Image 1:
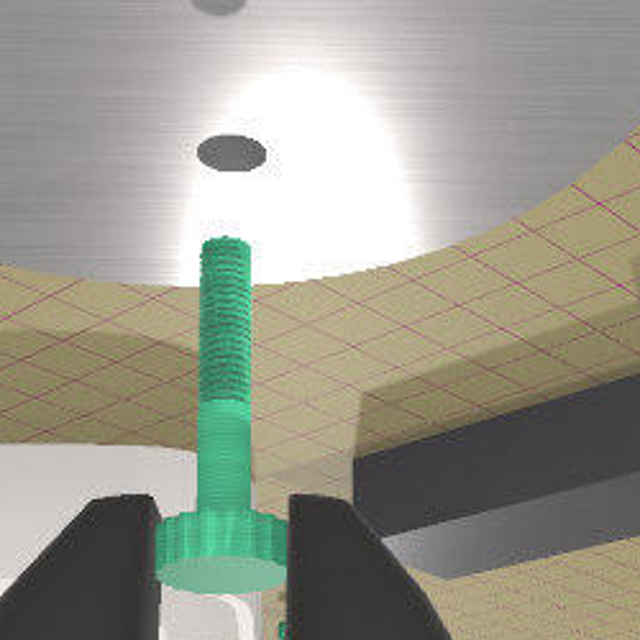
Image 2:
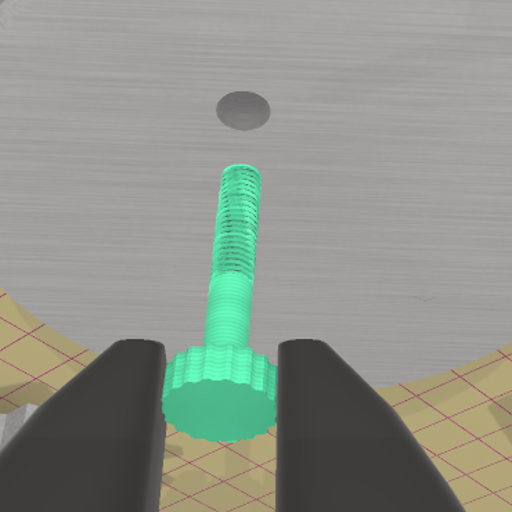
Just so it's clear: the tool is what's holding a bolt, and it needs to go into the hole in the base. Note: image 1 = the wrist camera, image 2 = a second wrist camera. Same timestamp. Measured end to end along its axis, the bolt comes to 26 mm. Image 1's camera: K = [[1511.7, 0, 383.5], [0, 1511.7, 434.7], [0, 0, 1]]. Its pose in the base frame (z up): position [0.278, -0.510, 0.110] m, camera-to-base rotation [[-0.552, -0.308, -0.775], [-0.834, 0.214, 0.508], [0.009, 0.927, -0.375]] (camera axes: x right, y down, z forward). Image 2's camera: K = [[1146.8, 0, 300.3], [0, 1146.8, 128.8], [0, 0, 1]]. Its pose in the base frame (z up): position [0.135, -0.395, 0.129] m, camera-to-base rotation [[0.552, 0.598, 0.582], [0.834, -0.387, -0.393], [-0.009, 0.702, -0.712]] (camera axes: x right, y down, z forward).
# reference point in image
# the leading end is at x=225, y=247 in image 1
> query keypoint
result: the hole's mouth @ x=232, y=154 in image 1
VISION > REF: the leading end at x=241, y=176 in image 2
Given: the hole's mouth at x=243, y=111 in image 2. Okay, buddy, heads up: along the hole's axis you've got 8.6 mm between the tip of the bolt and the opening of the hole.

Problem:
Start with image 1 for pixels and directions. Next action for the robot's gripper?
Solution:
It's lined up and straight, so push it straight in.
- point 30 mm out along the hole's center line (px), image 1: x=220, y=516
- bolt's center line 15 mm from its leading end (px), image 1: x=224, y=430
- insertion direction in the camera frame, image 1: [-0.01, -0.93, 0.38]
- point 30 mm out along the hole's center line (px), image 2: x=227, y=360
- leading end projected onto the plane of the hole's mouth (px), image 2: x=245, y=114
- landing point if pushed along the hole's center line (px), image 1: x=229, y=150
